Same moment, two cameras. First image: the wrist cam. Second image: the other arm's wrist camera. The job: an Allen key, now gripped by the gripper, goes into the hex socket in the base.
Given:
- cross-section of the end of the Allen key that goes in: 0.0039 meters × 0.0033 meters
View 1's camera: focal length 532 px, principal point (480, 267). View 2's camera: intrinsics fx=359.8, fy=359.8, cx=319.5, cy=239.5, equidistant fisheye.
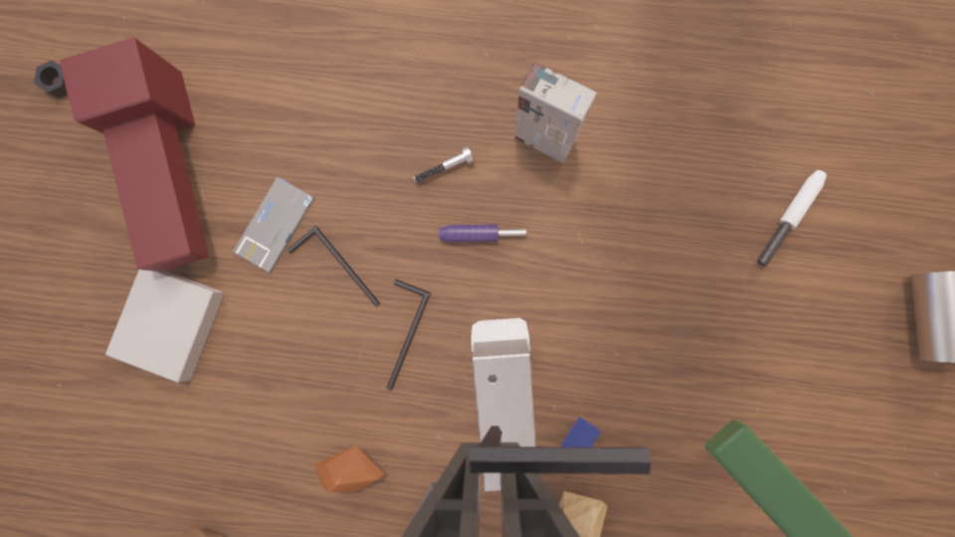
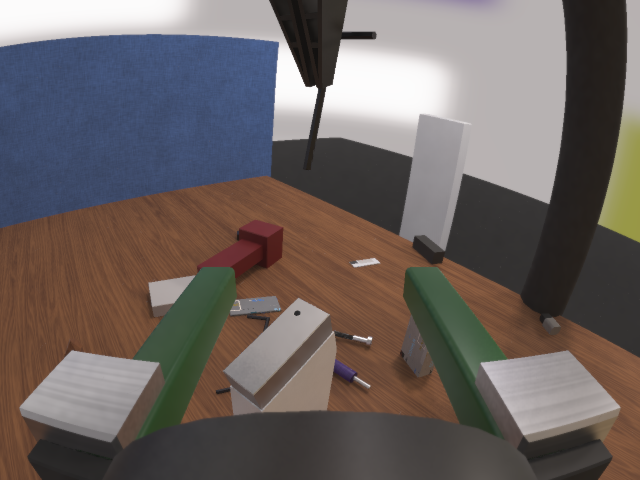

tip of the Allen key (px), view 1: (494, 432)
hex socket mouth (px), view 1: (492, 379)
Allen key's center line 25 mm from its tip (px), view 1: (492, 439)
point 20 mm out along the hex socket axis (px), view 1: (493, 402)
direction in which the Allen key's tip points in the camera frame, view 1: [0.05, 0.24, 0.97]
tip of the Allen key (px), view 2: (306, 169)
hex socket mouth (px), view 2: (297, 313)
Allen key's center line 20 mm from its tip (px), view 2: (314, 127)
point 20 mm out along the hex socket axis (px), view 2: (291, 289)
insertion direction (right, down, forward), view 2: [0.11, 0.77, 0.63]
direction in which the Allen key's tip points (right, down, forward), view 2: [-0.19, 0.94, 0.29]
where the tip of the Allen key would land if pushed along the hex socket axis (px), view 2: (324, 288)
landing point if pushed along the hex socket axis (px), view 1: (492, 325)
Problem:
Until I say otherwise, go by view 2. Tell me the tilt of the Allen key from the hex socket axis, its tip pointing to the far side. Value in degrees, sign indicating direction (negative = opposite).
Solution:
-20
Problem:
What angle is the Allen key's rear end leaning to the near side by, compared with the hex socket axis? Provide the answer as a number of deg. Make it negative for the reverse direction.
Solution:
-20
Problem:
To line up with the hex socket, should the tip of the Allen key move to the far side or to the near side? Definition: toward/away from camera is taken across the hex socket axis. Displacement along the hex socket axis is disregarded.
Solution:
near side
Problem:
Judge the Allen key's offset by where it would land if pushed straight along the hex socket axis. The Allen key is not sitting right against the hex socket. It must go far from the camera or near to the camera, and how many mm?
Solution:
Near to the camera, by 14.8 mm.
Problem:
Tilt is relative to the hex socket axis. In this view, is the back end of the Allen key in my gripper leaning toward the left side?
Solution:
No
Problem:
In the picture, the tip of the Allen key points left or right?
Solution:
left
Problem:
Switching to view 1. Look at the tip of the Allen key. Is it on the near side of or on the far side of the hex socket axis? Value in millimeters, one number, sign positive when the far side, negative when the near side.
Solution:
-23.4
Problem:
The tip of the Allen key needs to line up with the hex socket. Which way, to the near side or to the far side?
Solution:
far side
